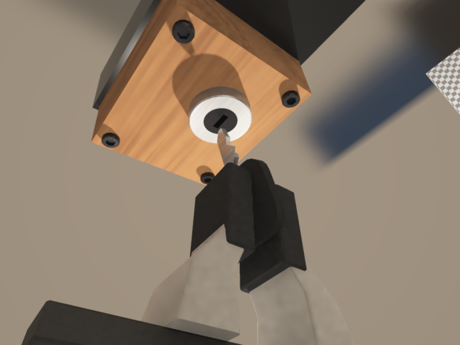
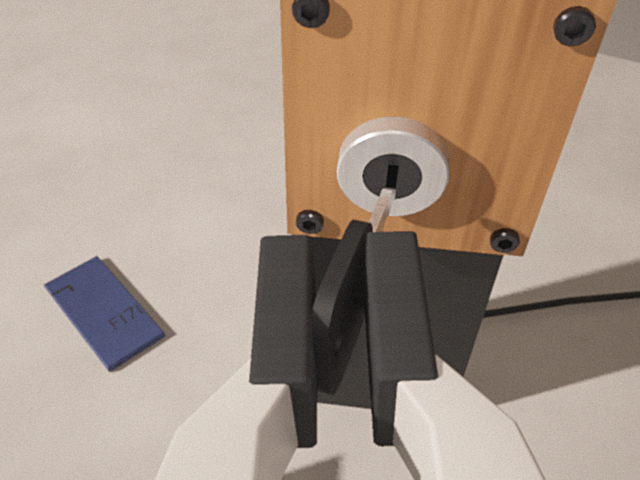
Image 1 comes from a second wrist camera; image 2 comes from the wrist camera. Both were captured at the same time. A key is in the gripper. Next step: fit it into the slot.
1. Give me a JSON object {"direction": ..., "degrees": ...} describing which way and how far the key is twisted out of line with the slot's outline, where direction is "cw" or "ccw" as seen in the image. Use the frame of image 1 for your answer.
{"direction": "ccw", "degrees": 3}
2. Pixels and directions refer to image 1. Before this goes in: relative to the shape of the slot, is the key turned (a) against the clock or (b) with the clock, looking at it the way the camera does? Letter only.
a
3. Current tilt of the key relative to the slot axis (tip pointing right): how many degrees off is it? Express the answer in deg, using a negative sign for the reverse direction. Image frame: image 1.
-9
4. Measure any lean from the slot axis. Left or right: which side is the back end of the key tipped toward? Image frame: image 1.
Right
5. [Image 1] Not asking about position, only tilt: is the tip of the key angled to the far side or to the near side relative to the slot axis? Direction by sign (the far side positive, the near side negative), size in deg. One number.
-8
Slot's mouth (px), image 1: (220, 121)
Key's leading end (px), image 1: (221, 130)
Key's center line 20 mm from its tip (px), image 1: (237, 178)
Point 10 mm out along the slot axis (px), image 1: (222, 141)
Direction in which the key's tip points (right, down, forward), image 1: [-0.26, -0.82, 0.51]
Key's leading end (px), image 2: (390, 192)
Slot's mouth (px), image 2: (392, 177)
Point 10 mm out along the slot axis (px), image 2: (389, 211)
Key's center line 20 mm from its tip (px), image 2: (361, 263)
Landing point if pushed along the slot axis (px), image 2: (391, 177)
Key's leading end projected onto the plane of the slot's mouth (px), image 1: (220, 121)
